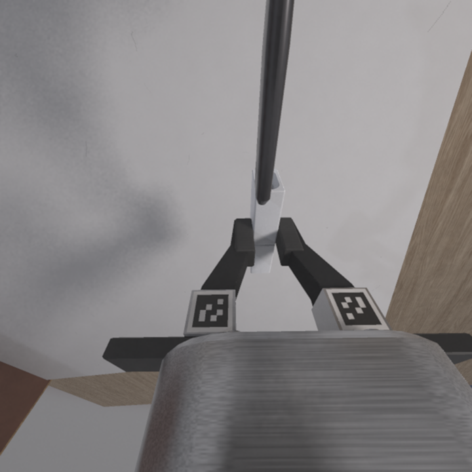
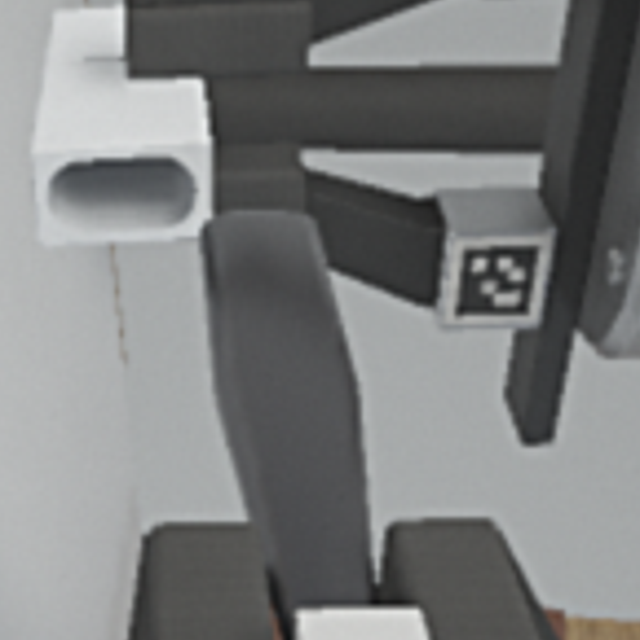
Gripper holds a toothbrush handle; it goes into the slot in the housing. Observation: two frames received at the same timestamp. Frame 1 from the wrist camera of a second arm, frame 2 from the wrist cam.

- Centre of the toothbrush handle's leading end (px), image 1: [261, 198]
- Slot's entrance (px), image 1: [267, 179]
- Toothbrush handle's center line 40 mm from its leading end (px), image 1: [272, 78]
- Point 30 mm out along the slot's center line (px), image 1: [274, 108]
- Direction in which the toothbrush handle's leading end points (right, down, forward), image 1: [0.02, 0.72, 0.70]
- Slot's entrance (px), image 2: [121, 195]
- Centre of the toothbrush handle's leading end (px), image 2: [255, 223]
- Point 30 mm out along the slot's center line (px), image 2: [119, 294]
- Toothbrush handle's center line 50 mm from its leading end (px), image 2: [289, 412]
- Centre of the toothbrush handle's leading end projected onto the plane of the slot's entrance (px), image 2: [255, 222]
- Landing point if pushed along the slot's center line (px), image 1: [261, 199]
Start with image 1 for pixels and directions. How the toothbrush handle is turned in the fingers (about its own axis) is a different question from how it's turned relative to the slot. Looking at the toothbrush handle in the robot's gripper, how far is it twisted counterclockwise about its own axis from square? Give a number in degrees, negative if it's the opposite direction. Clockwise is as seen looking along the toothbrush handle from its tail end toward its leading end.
0.0
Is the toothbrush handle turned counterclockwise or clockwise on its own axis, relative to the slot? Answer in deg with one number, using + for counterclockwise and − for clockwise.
-2.0
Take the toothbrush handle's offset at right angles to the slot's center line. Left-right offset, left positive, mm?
2 mm
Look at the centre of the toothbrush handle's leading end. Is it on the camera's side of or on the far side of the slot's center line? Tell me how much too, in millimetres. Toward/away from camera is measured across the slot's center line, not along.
Camera's side, 19 mm
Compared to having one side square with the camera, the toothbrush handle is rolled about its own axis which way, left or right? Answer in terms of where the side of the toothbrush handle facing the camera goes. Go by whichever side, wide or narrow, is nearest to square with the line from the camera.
Right
